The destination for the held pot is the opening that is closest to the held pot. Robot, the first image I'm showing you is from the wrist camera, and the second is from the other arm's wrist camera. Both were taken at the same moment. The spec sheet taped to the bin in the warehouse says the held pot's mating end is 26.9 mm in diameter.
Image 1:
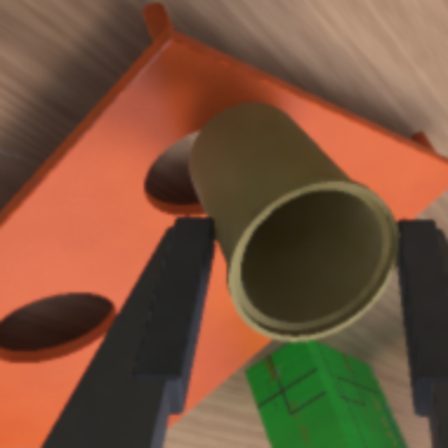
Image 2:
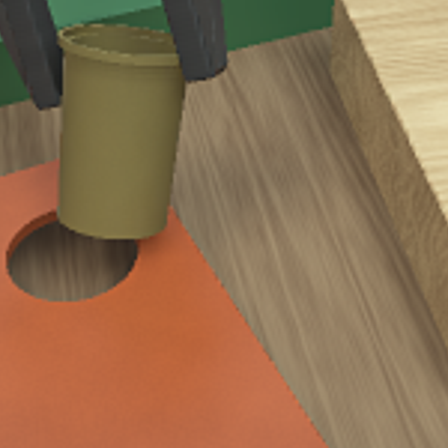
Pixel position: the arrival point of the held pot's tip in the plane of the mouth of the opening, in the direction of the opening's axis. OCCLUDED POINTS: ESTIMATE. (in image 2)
(114, 234)

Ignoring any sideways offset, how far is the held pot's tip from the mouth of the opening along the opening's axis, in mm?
5.6 mm

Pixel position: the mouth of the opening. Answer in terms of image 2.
(72, 252)

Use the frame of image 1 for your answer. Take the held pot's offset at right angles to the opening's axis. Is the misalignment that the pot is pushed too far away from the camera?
No

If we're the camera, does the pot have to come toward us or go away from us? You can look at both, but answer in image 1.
away from us

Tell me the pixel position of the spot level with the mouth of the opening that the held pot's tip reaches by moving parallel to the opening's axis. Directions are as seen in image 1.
(240, 139)

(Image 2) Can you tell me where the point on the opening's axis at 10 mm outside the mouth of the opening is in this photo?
(67, 223)

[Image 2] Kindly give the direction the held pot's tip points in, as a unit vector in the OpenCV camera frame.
[-0.13, 0.93, 0.33]

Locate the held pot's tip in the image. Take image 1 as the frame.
(247, 157)

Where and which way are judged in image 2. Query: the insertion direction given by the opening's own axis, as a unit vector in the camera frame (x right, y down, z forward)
[0.00, 0.74, 0.68]

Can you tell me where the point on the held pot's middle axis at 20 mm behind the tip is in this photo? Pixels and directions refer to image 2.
(119, 140)

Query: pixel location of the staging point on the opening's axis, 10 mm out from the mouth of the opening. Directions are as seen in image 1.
(224, 205)

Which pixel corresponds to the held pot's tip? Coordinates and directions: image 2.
(112, 217)

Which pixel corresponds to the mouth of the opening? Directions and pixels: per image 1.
(212, 172)

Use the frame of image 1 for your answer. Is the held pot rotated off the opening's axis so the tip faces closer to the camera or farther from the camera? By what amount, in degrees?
24° farther

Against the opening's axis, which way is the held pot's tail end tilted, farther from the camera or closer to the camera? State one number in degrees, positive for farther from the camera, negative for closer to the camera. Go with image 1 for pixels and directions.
-24

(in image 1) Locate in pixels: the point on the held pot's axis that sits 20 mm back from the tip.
(275, 198)

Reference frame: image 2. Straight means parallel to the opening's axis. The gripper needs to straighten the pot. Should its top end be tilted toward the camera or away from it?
toward

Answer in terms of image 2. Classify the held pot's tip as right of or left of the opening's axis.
right
